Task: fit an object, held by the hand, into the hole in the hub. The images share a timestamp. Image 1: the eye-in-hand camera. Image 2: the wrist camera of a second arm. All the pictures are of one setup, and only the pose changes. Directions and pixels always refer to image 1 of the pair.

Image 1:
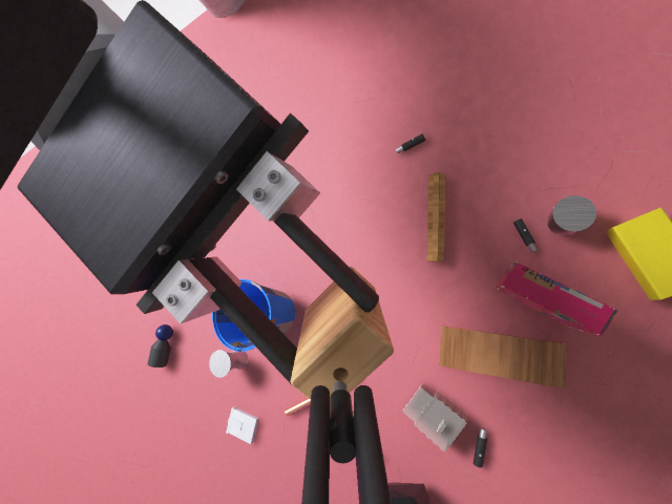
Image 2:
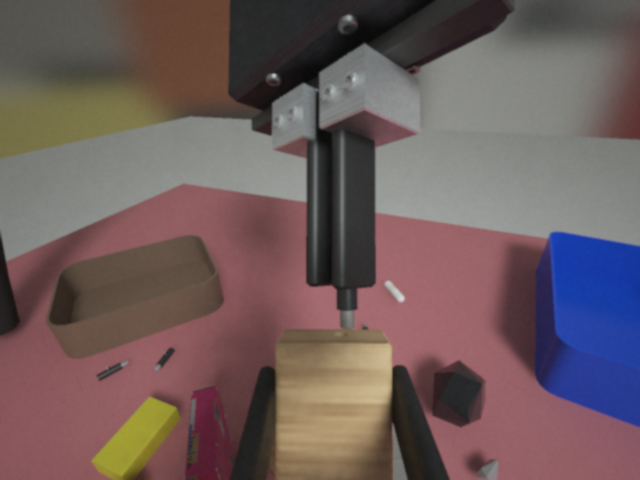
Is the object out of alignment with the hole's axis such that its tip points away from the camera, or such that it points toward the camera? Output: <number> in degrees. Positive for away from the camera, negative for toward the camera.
0.0
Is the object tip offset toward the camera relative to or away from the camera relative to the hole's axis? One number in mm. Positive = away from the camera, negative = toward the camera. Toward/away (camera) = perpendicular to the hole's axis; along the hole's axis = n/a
+3.4
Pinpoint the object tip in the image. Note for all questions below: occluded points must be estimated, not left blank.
(339, 386)

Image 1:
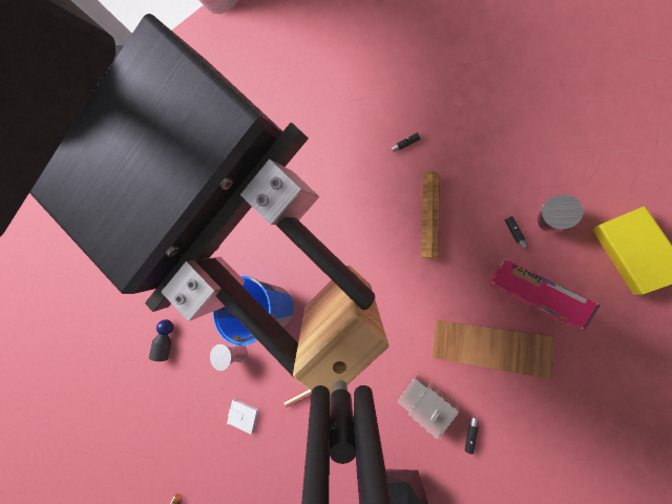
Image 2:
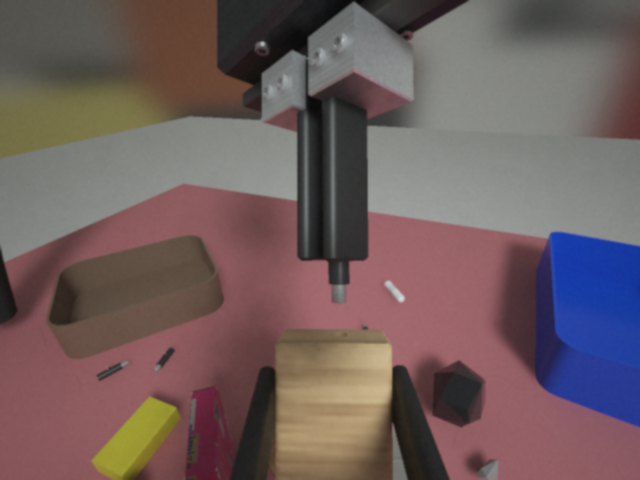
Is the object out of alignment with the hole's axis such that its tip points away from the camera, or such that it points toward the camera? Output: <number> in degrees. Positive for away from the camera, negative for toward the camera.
0.0
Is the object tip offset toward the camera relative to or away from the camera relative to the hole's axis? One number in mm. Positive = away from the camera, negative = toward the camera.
0.0
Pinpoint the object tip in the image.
(340, 385)

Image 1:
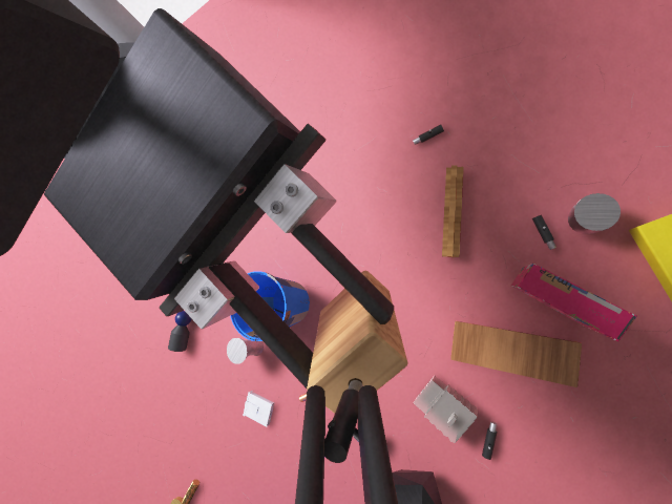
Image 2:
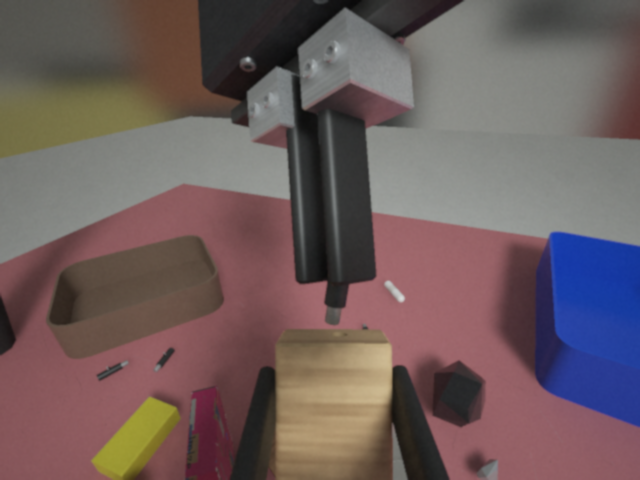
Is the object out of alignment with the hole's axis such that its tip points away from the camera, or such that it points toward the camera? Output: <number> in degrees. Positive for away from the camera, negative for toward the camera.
+1.1
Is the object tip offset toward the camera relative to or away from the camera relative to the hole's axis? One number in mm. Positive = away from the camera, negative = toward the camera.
-2.8
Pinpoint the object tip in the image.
(356, 385)

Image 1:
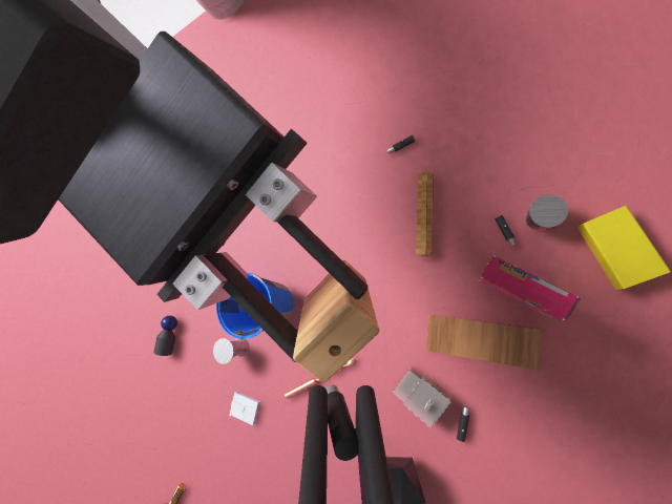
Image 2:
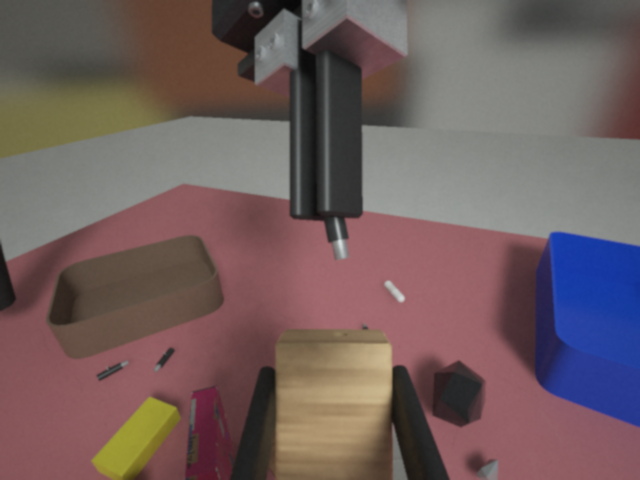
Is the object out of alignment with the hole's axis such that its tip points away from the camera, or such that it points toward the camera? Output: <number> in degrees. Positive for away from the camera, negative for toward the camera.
+6.4
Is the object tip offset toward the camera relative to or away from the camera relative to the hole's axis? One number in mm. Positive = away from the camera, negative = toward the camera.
0.0
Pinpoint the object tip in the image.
(331, 390)

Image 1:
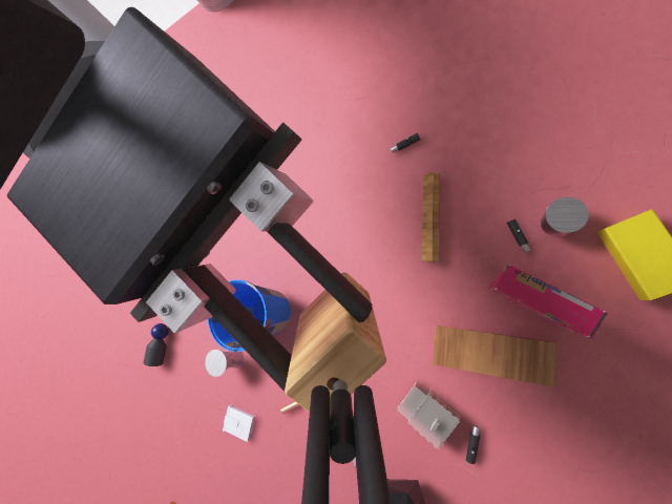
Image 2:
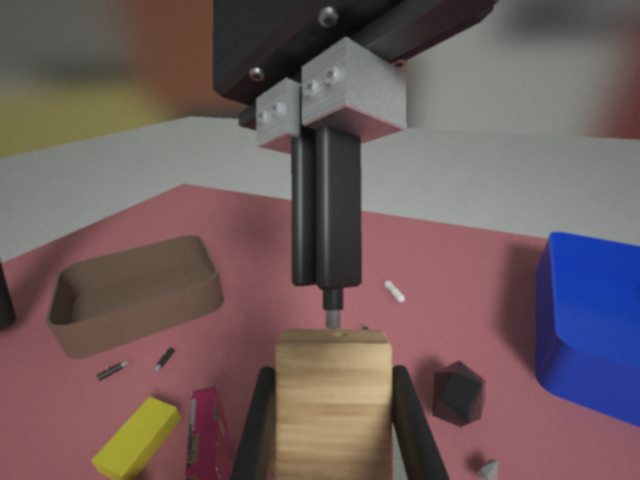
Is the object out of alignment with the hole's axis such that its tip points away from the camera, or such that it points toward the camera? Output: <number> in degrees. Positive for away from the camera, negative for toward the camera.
0.0
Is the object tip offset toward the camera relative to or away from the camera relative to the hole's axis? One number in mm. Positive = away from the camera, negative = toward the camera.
-0.8
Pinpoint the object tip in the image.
(340, 385)
